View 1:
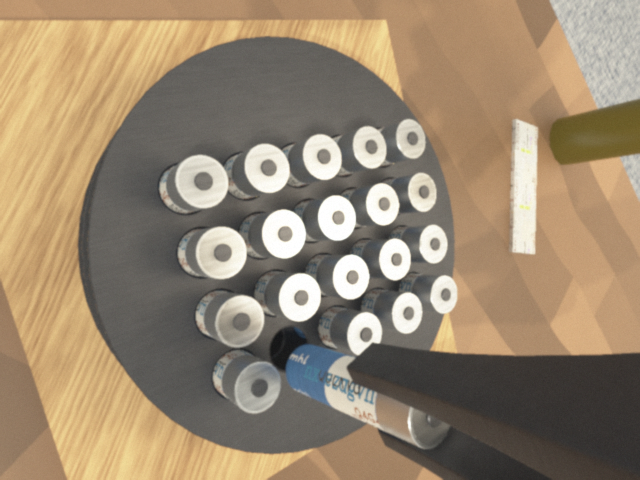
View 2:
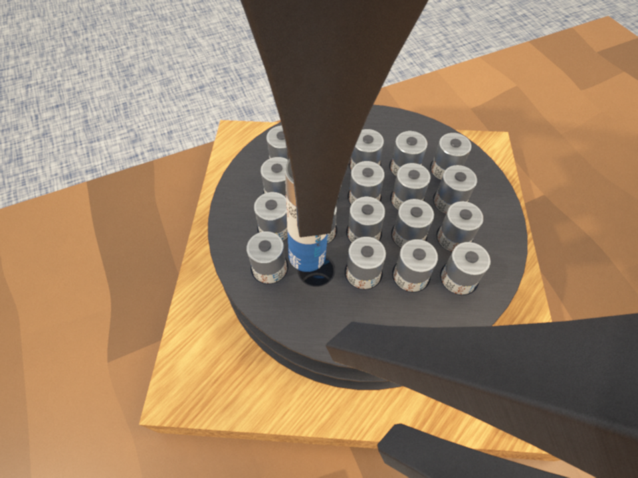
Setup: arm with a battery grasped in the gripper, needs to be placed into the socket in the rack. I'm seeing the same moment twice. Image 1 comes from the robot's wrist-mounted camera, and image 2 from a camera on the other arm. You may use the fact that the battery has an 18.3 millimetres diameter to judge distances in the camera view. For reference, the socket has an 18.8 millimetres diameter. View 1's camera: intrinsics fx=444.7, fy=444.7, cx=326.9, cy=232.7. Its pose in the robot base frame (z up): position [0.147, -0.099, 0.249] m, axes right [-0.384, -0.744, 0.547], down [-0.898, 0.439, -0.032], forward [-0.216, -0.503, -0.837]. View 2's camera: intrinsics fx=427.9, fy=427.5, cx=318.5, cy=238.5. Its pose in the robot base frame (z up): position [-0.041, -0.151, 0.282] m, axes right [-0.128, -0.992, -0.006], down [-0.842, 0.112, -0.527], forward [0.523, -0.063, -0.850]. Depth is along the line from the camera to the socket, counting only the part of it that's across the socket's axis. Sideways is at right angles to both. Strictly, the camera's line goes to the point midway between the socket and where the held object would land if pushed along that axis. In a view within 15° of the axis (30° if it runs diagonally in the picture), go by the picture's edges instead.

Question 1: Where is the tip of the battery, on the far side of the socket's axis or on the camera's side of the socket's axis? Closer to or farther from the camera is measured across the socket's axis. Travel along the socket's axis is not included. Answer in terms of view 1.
Camera's side
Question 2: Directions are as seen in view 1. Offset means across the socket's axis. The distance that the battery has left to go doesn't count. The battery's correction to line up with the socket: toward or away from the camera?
Away
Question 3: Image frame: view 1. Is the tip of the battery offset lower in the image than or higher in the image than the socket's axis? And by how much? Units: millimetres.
Lower, 4.7 mm
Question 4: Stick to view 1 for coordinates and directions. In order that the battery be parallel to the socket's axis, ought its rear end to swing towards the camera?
Yes
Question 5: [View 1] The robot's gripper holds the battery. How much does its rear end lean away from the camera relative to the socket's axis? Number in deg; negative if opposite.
1.6
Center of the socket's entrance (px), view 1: (290, 348)
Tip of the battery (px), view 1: (305, 367)
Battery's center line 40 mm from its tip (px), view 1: (372, 392)
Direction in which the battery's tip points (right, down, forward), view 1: [-0.58, 0.05, 0.81]
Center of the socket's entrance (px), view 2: (316, 269)
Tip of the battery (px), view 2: (307, 255)
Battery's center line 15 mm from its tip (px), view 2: (307, 239)
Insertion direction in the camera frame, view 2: [0.01, 0.53, 0.85]
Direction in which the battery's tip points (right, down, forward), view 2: [-0.04, 0.53, 0.85]
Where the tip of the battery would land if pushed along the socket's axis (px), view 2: (308, 273)
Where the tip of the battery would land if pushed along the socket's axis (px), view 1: (283, 358)
